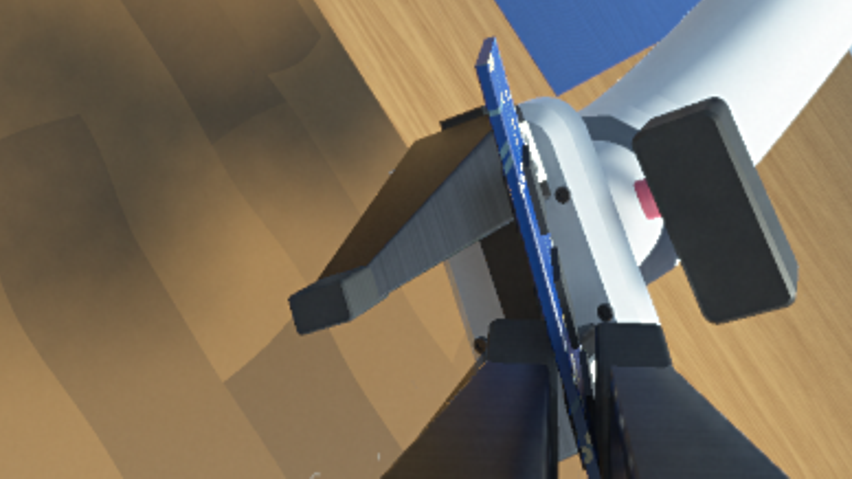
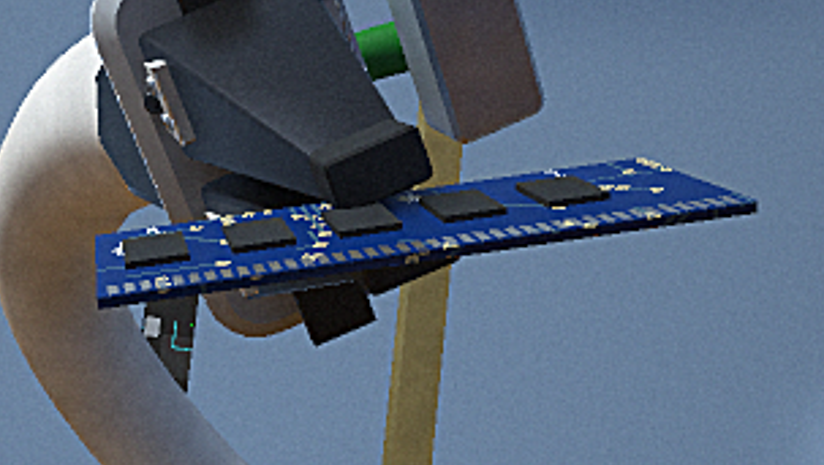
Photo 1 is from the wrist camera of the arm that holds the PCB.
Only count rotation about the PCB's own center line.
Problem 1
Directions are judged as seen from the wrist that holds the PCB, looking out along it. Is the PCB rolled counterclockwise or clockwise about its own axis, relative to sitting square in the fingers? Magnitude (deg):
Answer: Counterclockwise, 15°
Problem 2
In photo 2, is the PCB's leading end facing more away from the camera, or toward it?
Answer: Toward
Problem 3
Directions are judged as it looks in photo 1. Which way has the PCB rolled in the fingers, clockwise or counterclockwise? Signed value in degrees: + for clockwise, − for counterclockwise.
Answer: -15
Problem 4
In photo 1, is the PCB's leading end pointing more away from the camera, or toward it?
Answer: Away
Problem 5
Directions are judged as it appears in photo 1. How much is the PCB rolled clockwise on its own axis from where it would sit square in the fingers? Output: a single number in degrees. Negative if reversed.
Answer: -15
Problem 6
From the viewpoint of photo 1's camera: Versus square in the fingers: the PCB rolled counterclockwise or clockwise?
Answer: Counterclockwise
